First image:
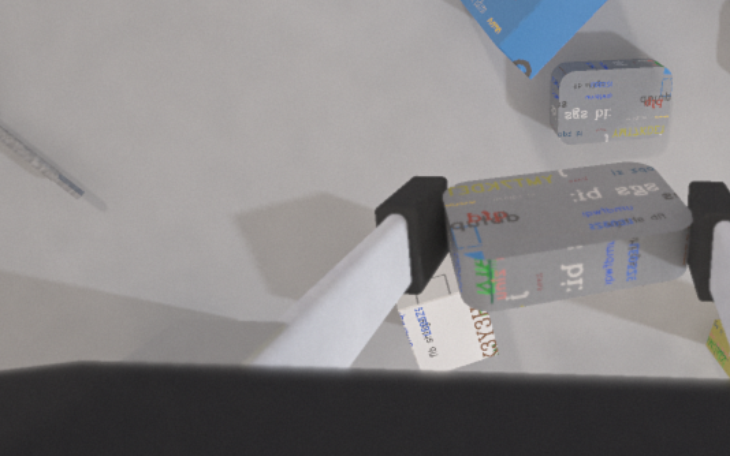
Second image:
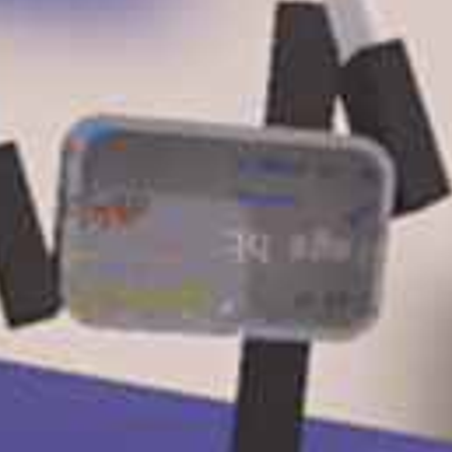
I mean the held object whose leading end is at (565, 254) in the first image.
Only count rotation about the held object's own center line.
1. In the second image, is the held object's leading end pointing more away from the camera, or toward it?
toward
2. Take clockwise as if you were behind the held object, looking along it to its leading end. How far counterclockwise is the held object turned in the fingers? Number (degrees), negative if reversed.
20
